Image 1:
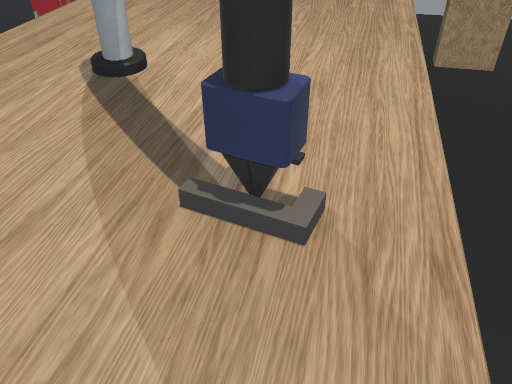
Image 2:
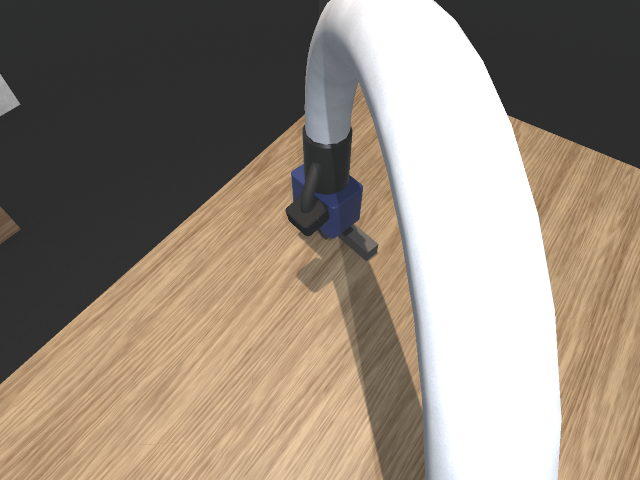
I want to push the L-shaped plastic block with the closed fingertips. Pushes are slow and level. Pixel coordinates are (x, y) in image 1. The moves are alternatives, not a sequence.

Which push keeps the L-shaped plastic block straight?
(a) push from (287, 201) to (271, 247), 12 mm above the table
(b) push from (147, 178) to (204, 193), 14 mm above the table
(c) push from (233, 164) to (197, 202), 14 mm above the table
(b)
